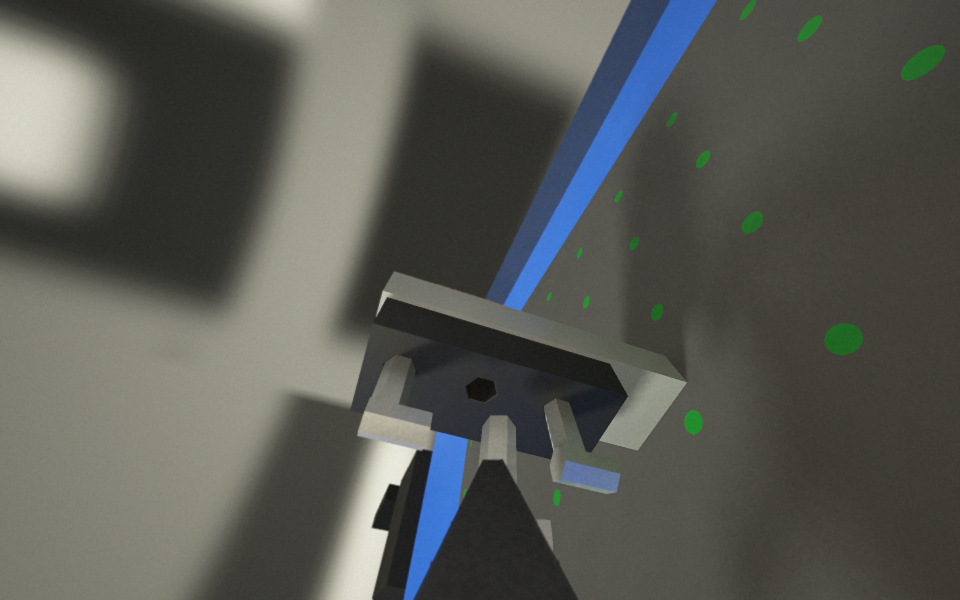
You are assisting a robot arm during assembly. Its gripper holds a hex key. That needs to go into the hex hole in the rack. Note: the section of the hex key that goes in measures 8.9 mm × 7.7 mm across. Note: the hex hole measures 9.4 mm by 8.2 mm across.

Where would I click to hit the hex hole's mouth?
[481, 390]

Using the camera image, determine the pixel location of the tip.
[499, 425]

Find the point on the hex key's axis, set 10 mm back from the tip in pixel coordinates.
[498, 455]

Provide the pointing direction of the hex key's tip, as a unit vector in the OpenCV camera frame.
[0.06, -0.38, 0.92]

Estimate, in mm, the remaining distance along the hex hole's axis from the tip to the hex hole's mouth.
11 mm

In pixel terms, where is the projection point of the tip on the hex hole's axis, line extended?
[482, 417]

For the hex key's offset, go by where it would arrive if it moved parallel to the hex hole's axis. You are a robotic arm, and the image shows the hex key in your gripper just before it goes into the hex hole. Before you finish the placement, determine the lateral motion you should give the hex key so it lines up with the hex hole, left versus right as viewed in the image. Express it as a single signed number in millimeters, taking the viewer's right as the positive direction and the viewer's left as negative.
-4 mm

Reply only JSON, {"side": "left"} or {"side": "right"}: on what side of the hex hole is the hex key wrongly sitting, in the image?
{"side": "right"}

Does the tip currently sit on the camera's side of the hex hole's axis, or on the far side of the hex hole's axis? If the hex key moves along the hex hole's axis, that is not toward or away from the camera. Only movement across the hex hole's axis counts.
Far side

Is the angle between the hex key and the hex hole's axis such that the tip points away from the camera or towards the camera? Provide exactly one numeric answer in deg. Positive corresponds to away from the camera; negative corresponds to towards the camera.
2

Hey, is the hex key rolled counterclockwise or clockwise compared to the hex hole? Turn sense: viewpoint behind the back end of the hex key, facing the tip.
Counterclockwise

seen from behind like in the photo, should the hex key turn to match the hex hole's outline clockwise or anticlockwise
clockwise
